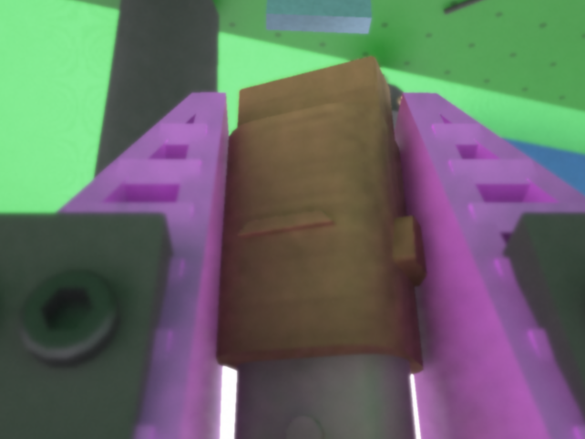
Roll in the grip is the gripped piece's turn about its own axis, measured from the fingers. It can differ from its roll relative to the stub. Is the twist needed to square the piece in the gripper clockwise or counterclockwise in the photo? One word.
clockwise
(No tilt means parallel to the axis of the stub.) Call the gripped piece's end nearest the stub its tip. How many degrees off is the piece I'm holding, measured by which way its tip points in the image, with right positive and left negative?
-2°
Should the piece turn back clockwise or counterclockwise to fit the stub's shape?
clockwise
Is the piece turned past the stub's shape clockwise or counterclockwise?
counterclockwise
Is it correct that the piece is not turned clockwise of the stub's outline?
Yes
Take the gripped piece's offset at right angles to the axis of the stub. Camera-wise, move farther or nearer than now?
Nearer
